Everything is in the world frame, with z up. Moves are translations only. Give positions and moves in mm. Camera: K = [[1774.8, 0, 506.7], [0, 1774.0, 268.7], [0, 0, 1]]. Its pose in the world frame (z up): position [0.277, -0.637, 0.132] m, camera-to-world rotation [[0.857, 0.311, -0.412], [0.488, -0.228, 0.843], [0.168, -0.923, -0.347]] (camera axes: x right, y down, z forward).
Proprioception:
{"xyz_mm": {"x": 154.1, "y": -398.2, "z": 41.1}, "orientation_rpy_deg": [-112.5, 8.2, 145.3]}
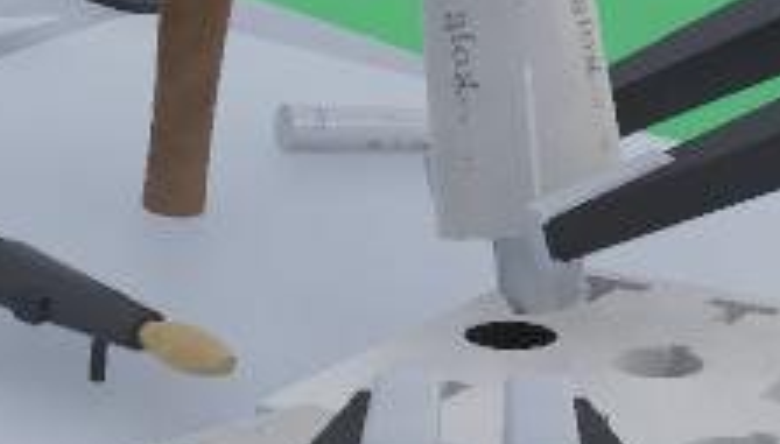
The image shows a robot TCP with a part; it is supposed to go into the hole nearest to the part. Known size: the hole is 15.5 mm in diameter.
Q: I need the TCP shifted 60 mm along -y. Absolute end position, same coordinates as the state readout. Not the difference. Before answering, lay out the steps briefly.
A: Now at {"x": 154.1, "y": -398.2, "z": 41.1}
Move by {"x": 0.0, "y": -60.0, "z": 0.0}
x: 154.1 + 0.0 = 154.1
y: -398.2 - 60.0 = -458.2
z: 41.1 + 0.0 = 41.1
Answer: {"x": 154.1, "y": -458.2, "z": 41.1}
